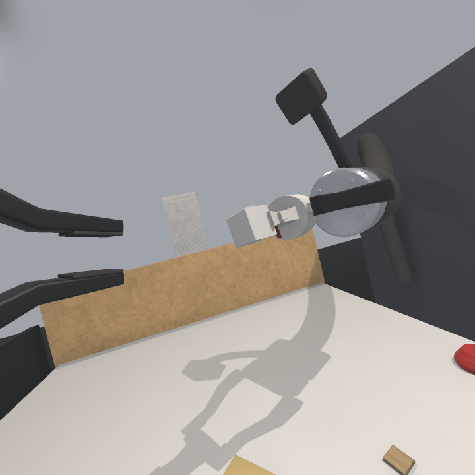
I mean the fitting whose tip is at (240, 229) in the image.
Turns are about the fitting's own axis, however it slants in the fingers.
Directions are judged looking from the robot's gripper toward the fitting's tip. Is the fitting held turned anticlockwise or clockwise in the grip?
Clockwise
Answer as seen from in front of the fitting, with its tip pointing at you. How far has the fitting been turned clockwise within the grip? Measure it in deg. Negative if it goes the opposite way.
-7.0
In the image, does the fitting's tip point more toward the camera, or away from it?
Toward
